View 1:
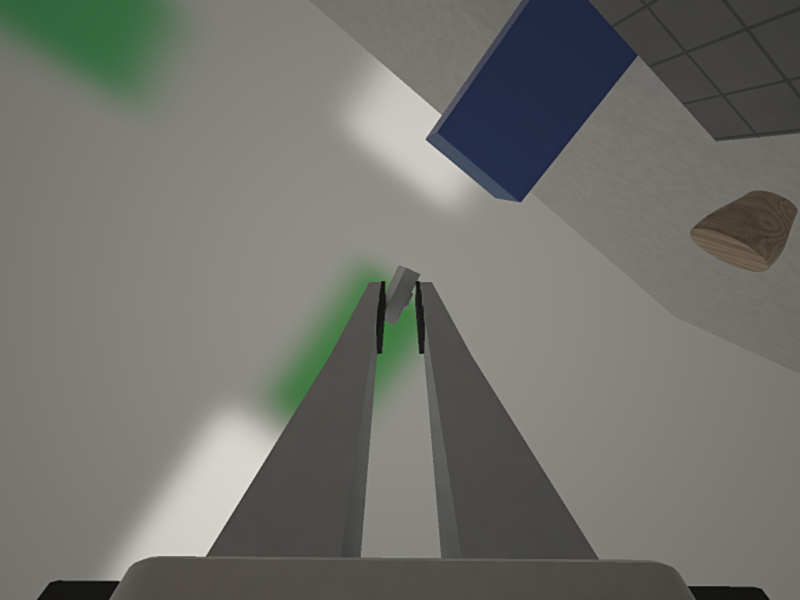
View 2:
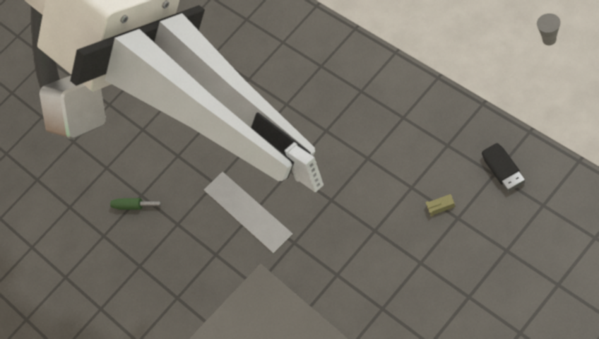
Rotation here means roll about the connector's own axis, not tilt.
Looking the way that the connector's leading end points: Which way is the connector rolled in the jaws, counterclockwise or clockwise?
Clockwise
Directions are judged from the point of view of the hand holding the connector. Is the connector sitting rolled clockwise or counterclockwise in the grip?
Clockwise
